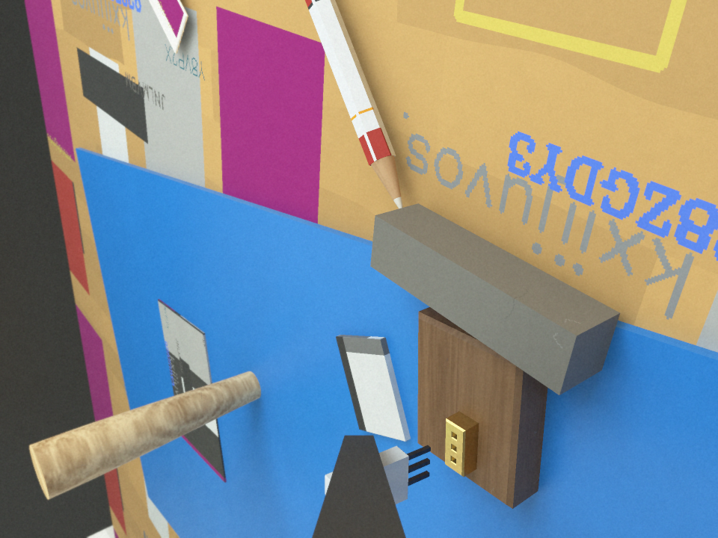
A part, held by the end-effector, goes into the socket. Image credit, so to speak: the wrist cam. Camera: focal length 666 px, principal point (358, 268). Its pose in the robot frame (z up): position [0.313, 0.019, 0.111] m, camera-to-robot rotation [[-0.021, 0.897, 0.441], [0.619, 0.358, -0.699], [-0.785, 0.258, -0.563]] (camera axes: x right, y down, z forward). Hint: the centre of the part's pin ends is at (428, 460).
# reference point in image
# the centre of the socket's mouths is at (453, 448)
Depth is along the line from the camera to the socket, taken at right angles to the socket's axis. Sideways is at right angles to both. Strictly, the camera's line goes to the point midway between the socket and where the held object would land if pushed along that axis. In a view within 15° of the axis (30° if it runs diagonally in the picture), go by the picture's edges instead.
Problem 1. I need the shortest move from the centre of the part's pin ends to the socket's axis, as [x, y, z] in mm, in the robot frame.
[0.6, 0.0, 0.0]
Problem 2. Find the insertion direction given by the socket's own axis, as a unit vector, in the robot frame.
[0.00, 0.00, -1.00]
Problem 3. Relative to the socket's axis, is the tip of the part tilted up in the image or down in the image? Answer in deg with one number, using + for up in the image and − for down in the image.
-5
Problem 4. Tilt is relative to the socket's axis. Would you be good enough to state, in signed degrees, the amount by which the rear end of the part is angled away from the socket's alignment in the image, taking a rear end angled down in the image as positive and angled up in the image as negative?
-5°
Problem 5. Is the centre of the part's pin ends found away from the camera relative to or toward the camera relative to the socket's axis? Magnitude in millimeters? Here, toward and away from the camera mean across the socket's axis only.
0 mm
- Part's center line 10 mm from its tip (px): (393, 476)
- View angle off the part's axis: 59°
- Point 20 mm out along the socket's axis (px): (389, 485)
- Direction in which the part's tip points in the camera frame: [0.84, -0.19, 0.51]
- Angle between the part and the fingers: 57°
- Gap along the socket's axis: 8 mm
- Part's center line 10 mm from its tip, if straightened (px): (395, 479)
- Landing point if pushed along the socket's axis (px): (453, 446)
